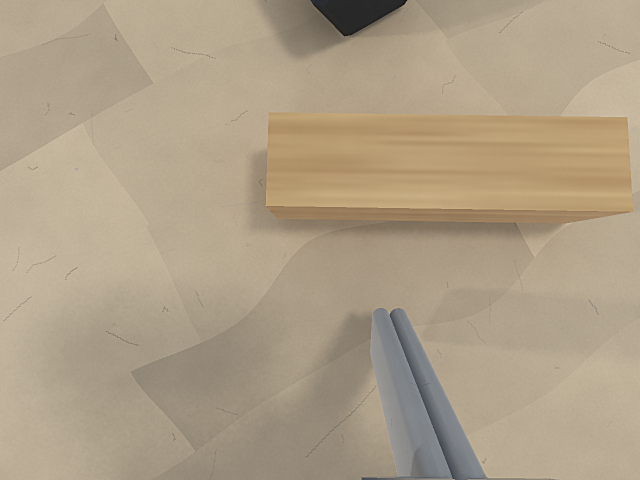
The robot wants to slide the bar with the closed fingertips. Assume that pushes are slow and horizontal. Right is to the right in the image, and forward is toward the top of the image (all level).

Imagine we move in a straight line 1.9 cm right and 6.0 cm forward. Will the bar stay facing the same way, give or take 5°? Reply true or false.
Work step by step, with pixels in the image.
The push goes from [387, 331] to [434, 173].
In the image, it goes mostly up.
The center of mass is at [432, 173].
The push's line passes through the center of mass.
Pushing up, through the center of mass, slides it with almost no turn.
Answer: true
